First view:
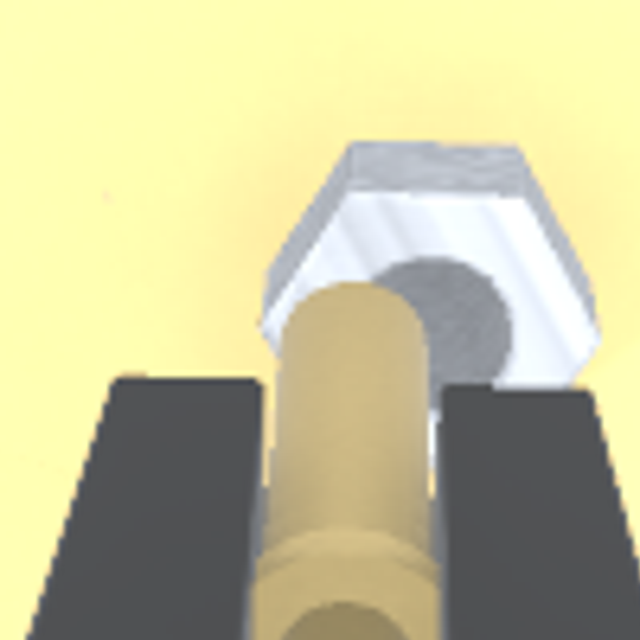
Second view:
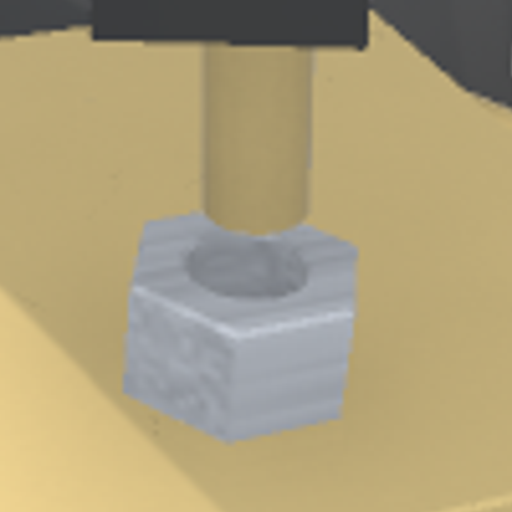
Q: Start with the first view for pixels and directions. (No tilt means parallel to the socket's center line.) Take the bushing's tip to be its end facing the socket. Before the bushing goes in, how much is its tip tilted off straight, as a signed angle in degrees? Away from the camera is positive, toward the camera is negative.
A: -4°
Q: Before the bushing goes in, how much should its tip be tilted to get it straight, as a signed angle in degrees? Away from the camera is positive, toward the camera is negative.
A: +4°
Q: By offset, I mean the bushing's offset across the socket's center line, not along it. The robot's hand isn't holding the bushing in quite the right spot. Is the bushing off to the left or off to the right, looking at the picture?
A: It's off to the left.
